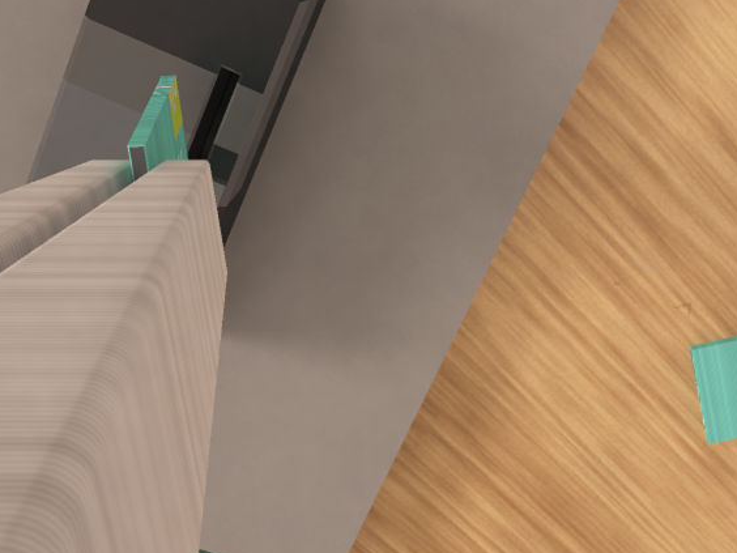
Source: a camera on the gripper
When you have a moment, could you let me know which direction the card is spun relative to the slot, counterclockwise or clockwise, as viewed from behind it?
Counterclockwise
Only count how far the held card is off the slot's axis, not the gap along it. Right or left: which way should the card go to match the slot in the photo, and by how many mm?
Right, 2.0 mm
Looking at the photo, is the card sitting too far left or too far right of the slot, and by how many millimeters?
Too far left, 2.0 mm
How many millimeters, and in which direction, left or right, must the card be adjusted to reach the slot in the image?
2.0 mm, right
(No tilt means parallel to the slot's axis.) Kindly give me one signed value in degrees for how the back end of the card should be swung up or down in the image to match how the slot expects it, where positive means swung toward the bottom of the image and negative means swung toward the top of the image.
-5°
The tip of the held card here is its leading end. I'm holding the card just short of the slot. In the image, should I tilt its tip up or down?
Down
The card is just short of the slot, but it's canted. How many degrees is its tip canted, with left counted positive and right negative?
+10°
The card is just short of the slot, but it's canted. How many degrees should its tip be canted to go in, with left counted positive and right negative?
-10°
